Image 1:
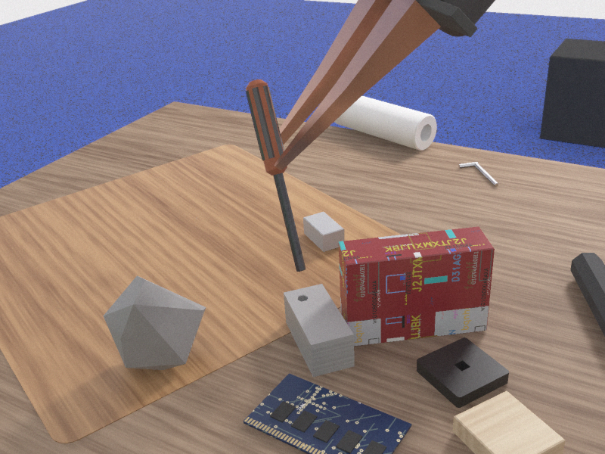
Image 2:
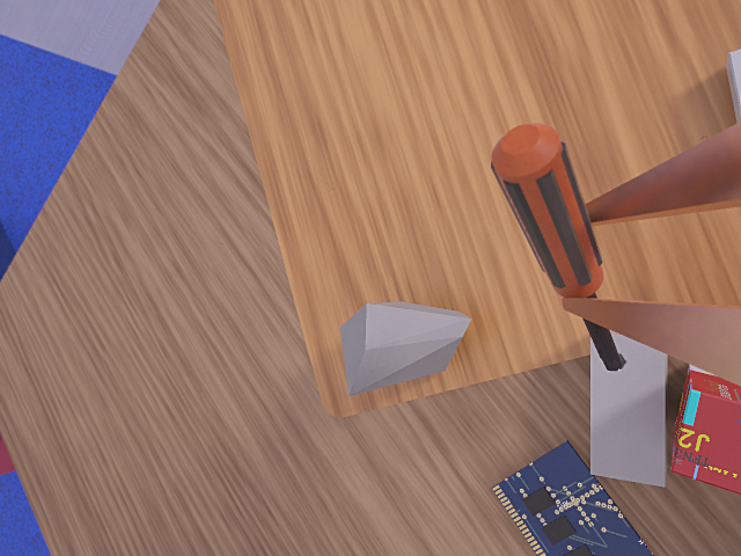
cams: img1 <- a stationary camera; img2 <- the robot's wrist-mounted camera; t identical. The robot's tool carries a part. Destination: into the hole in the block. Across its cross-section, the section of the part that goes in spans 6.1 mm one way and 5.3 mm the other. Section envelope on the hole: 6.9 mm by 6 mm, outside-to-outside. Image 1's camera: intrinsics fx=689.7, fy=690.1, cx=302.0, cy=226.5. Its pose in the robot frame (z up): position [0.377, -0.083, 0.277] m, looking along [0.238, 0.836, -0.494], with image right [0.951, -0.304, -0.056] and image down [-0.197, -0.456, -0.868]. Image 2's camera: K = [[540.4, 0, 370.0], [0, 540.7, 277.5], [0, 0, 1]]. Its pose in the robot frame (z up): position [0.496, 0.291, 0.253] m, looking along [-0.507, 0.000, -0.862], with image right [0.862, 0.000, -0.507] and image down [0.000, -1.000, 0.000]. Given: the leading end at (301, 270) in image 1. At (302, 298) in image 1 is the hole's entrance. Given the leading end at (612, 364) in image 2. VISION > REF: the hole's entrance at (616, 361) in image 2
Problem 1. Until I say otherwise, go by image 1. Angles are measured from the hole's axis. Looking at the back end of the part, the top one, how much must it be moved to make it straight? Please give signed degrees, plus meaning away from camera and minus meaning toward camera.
-28°

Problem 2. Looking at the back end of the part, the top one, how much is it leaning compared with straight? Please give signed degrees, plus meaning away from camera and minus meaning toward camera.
+28°
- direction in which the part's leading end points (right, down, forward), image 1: [0.24, 0.97, 0.04]

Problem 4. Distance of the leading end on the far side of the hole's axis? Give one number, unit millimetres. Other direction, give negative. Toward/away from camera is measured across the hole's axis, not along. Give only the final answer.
2

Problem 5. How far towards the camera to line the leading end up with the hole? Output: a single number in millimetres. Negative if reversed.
2

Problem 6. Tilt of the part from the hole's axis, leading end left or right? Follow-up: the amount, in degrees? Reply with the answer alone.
10 deg right

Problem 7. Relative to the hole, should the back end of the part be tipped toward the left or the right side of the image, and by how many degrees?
Toward the right side, 10 degrees
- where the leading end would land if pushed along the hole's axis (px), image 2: (618, 357)
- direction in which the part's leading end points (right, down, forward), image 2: [0.48, 0.48, 0.73]
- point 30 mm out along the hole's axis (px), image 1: (299, 257)
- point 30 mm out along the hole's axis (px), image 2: (606, 373)
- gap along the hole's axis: 19 mm
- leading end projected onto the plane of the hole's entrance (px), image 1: (303, 296)
